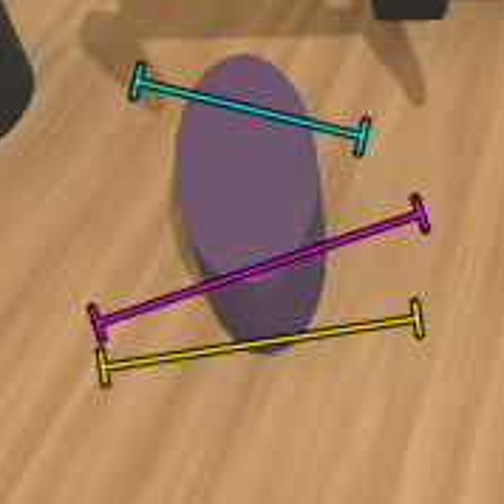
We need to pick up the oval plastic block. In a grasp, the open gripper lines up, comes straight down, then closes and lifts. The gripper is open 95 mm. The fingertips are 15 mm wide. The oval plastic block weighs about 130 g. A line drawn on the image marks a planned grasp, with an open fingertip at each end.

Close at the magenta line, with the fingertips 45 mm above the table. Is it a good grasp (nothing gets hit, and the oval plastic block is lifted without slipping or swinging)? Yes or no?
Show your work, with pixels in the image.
Open fingertips: (97, 323) and (420, 213)
Way in: clear.
Between the pads: nothing. They close 4 mm short of it.
Answer: No
